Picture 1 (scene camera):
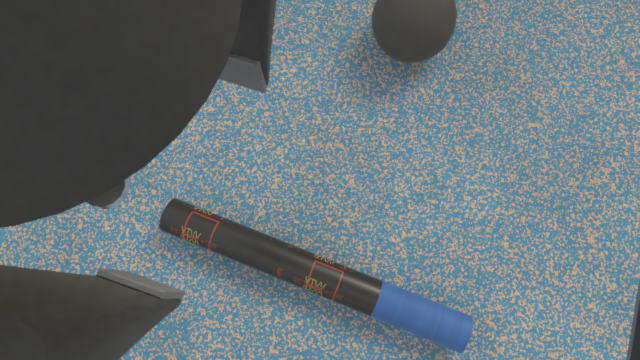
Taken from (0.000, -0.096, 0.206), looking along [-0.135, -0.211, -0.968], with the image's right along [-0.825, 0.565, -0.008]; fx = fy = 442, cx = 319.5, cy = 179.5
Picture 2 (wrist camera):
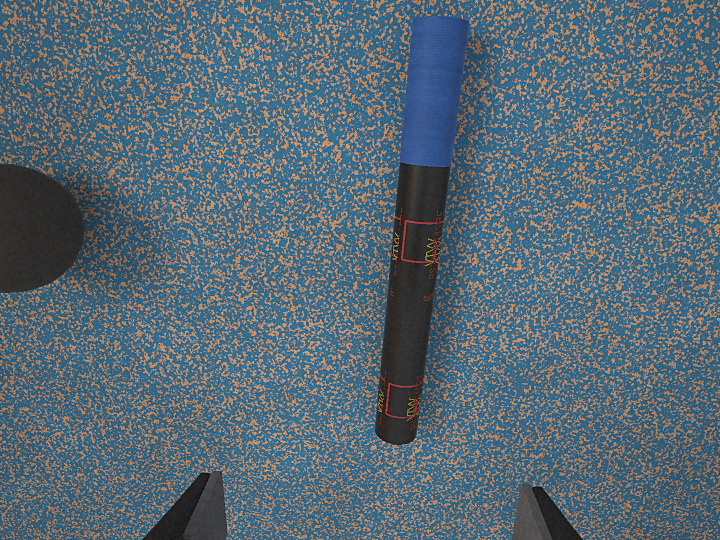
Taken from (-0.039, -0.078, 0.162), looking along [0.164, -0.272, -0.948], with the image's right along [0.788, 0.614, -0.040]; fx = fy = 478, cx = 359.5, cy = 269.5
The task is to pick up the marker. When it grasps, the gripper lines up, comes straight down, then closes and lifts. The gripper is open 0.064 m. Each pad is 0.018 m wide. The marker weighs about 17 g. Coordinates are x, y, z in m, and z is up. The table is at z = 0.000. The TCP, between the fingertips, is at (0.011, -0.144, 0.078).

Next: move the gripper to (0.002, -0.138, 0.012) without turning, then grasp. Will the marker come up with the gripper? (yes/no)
no

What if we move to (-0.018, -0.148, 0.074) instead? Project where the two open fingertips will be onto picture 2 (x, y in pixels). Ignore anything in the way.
(111, 429) and (400, 441)

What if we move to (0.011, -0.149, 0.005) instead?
(279, 356) and (453, 362)

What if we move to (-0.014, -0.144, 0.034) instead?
(201, 346) and (413, 353)

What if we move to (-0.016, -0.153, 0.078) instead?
(100, 460) and (394, 473)

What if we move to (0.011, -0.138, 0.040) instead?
(277, 387) and (496, 395)

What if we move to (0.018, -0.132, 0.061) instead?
(293, 432) and (551, 443)

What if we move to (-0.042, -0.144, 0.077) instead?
(10, 366) and (319, 377)
